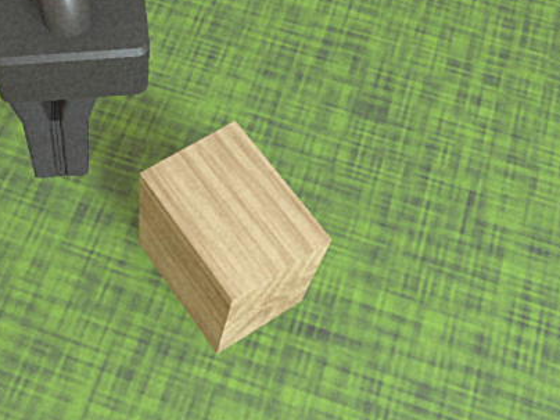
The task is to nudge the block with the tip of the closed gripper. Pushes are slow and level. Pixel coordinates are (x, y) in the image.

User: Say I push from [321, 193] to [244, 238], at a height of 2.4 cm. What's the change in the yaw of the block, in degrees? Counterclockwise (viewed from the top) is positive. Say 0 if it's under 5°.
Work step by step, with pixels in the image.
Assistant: In the image, it goes mostly left.
The center of mass is at [225, 241]. Projected to the push's height, it's at [223, 250].
The push's line passes through the center of mass.
Pushing left, through the center of mass, slides it with almost no turn.
Answer: 0
